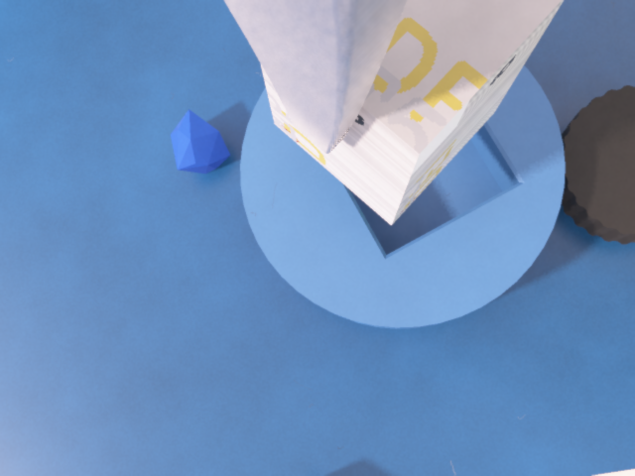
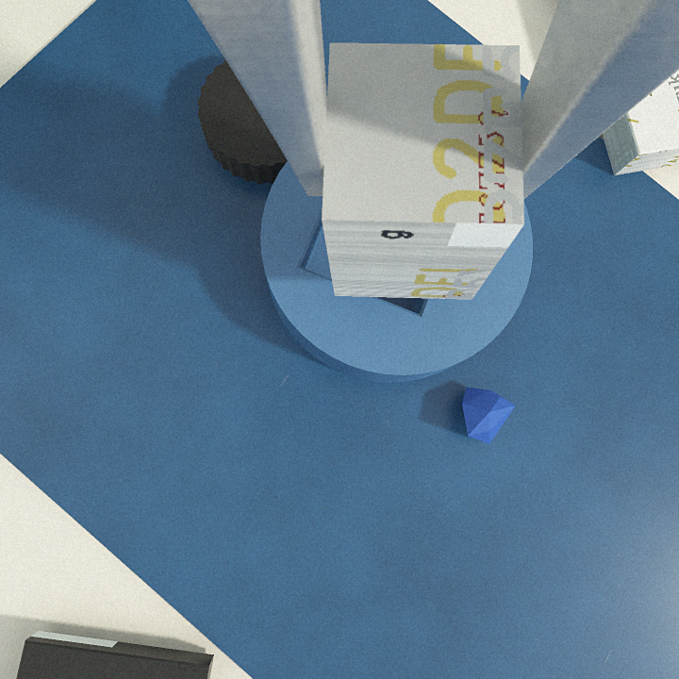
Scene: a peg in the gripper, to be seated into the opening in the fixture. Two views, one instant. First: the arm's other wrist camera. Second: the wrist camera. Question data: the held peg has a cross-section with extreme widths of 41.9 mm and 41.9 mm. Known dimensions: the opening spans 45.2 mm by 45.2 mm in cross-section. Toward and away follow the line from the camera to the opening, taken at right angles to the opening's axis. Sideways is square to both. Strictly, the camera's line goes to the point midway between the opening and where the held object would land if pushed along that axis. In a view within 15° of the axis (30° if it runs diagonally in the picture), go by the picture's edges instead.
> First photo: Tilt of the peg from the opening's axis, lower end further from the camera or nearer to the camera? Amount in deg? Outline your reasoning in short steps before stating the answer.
Lower end at [384, 118]
50 mm back along its center line: [402, 24]
If it were straight, that would be at [381, 36]
The difference has a component of 13.0 px further from the camera
At about 4.8 px/mm, that's 13.0 / 4.8 = 2.7 mm
Its back end leans asin(2.7 / 50) = 3° that way, so its lower end points nearer to the camera
So: nearer, 3°
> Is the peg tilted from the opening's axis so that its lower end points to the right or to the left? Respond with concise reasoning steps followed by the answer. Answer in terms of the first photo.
Lower end at [384, 118]
50 mm back along its center line: [402, 24]
If it were straight, that would be at [381, 36]
The difference has a component of 20.9 px to the right
At about 5.1 px/mm, that's 20.9 / 5.1 = 4.1 mm
Its back end leans asin(4.1 / 50) = 5° that way, so its lower end points to the left
So: left
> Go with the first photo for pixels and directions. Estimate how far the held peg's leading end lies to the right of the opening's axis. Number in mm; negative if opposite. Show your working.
Lower end at [384, 118], opening at [415, 154]
Gap along the axis ≈ 25.4 mm
Pushed straight in, it lands at [385, 144]
Its miss has a component of 30.6 px to the left
Scale that way ≈ 3.3 px/mm
Offset = 30.6 / 3.3 = 9.3 mm
So: -9.3
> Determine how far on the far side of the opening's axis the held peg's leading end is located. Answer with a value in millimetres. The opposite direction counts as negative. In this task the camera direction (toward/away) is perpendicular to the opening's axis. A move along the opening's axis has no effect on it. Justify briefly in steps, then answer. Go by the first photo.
The first photo: lower end at [384, 118], opening at [415, 154]
The second photo: lower end at [404, 233], opening at [382, 232]
Let g be the gap along the axis, d the offset away from the first photo's camera, and s the offset to the right in the first photo
s ≈ -9.3 mm
In the first photo it looks 8.7 mm out along the axis: 0.27 g + 0.96 d + 0.08 s = 8.7
In the second photo it looks 2.3 mm out along the axis: 0.36 g - 0.78 d + 0.51 s = 2.3
Solving: g = 25.4 mm, d = 2.7 mm
So: 2.7
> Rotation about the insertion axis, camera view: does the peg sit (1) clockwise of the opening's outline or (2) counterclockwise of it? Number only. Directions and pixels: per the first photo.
2
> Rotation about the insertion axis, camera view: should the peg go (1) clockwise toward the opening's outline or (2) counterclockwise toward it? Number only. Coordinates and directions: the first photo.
1
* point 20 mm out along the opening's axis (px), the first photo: [417, 135]
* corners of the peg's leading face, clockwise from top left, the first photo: [377, 17], [494, 112], [391, 225], [274, 123]
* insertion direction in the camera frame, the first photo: [0.11, 0.15, 0.98]
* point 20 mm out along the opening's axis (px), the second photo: [390, 211]
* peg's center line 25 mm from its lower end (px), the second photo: [410, 198]
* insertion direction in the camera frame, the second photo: [-0.07, 0.16, 0.98]
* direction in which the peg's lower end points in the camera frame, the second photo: [0.02, 0.20, 0.98]
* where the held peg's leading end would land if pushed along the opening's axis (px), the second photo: [392, 257]
